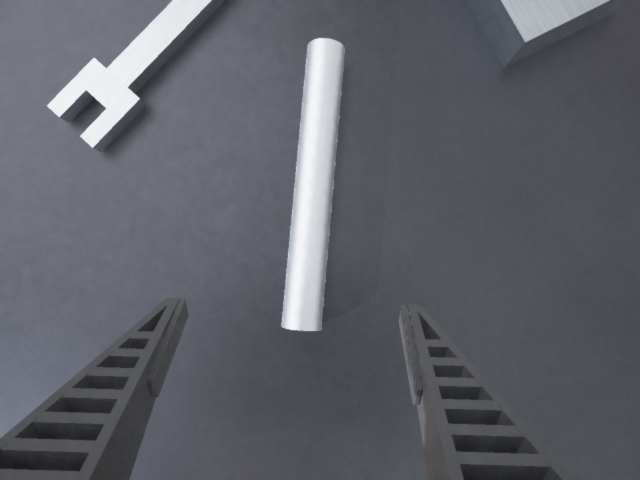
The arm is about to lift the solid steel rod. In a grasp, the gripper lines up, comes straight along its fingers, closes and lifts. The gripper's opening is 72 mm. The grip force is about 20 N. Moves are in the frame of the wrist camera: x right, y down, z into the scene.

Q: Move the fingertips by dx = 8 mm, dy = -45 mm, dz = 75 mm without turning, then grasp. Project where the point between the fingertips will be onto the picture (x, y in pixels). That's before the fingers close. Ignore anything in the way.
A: (317, 198)

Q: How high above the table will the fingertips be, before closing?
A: 26 mm

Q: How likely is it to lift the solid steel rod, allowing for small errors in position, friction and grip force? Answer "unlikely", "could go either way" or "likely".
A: unlikely
